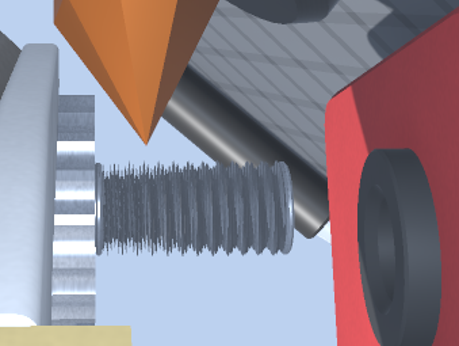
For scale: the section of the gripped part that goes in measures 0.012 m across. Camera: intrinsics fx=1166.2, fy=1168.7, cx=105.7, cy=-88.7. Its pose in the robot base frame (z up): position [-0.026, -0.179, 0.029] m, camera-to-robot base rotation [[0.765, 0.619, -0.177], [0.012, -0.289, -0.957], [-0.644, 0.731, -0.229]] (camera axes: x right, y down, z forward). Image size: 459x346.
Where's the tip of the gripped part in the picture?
[286, 207]
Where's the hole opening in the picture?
[378, 248]
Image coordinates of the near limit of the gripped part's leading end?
[294, 206]
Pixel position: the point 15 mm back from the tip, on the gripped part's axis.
[169, 208]
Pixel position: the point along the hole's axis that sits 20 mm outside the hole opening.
[223, 249]
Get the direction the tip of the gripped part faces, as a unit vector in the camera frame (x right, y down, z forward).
[1.00, 0.00, 0.01]
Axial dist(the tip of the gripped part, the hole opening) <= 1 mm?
No
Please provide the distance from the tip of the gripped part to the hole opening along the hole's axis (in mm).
12
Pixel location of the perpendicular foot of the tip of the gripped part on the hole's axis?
[286, 249]
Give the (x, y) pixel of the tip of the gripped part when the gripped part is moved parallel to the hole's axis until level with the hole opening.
[379, 207]
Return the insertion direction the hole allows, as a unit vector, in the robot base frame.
[0.76, 0.00, -0.65]
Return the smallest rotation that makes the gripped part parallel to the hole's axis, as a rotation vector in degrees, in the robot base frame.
[0, 0, 0]
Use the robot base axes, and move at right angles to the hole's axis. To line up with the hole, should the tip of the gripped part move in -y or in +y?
-y
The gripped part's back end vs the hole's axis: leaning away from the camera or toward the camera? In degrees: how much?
0°
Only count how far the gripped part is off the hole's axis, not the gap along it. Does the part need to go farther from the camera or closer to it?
Farther from the camera, by 2 mm.
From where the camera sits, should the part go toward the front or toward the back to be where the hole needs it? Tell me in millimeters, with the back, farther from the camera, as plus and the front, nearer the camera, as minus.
+2 mm
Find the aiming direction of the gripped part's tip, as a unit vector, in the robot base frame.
[0.76, 0.00, -0.65]
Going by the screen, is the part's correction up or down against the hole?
The correction is down on the screen.
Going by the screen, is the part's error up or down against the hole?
The error is up on the screen.
